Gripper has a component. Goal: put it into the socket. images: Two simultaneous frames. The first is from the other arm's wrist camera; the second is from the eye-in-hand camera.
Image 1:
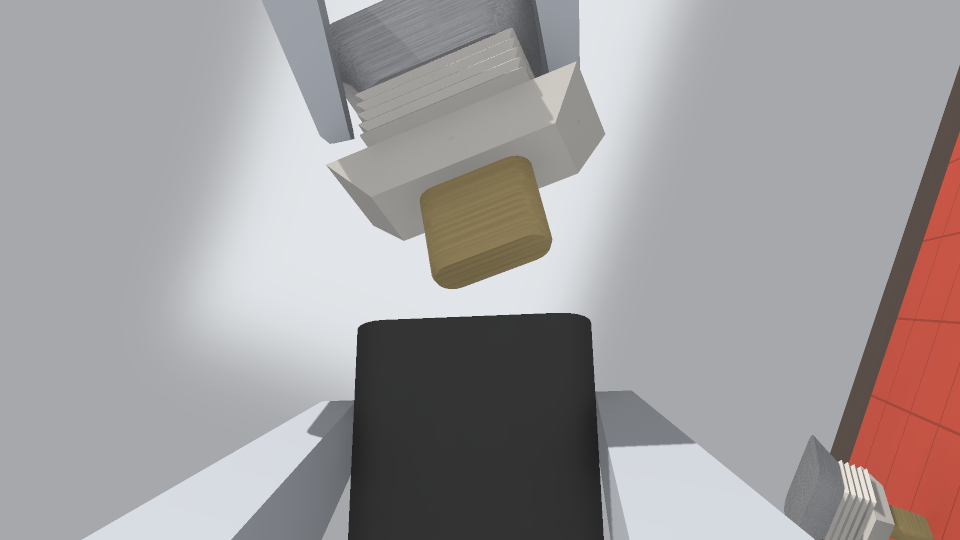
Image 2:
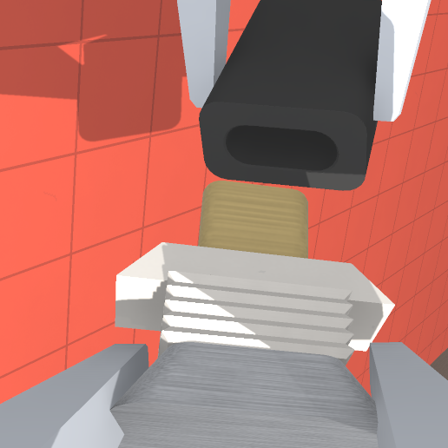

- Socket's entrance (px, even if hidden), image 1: (479, 338)
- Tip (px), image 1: (492, 262)
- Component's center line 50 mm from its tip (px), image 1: (451, 74)
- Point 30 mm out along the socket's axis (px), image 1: (478, 174)
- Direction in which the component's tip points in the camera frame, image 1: [0.16, 0.77, -0.62]
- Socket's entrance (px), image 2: (280, 149)
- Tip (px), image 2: (256, 194)
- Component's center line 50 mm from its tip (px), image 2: (245, 431)
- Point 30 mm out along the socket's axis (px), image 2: (246, 239)
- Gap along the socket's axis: 14.1 mm
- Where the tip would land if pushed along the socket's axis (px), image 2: (271, 155)
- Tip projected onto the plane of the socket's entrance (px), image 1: (493, 341)

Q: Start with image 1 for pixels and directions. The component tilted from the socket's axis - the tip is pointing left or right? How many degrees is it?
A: Right, 9 degrees

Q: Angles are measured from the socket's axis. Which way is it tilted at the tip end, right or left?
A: right

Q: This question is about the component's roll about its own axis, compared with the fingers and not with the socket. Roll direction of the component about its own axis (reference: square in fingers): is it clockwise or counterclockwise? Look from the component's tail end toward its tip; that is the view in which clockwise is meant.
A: Clockwise

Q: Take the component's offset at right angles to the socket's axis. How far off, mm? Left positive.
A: -2.3 mm

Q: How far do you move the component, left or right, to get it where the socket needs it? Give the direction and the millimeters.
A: 2.3 mm left

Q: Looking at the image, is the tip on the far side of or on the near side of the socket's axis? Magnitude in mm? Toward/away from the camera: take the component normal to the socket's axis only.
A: Far side, 1.7 mm

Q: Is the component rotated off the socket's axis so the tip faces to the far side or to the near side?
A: Near side

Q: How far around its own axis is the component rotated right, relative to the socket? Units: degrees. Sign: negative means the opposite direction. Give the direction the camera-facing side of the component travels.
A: -15
